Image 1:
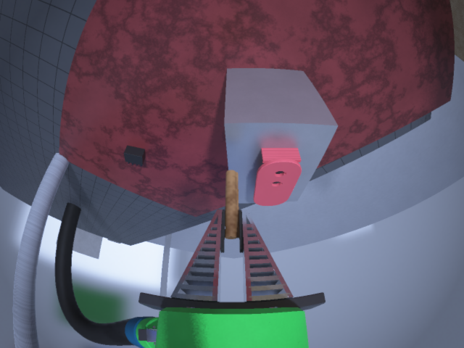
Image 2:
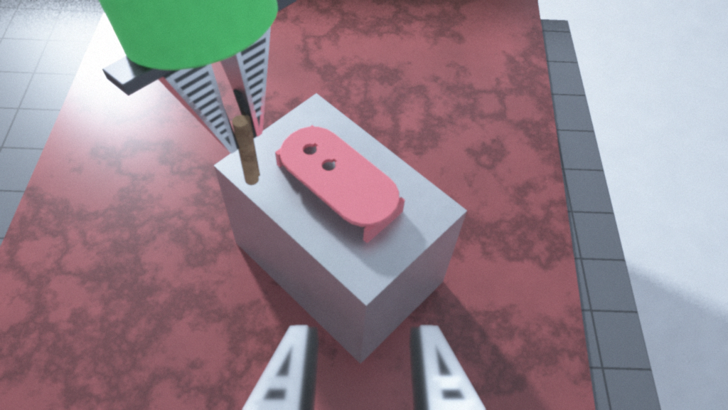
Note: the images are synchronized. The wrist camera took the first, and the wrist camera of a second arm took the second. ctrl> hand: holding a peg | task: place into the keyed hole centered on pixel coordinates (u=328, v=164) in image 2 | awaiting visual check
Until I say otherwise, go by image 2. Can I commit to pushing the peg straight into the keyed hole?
Not yet. Turn the peg 2 degrees counterclockwise, as seen from its rear end. Move the peg 43.6 mm right and 6.1 mm to the far side. Then guide it straight in.
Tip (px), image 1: (231, 172)
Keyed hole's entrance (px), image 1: (276, 184)
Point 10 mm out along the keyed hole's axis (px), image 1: (277, 194)
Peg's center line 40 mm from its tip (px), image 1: (231, 223)
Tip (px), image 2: (251, 179)
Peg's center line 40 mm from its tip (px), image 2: (242, 133)
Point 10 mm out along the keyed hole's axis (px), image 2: (328, 154)
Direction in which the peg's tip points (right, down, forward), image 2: [-0.04, 0.54, 0.84]
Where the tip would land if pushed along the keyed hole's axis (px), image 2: (252, 181)
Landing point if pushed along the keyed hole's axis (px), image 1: (231, 170)
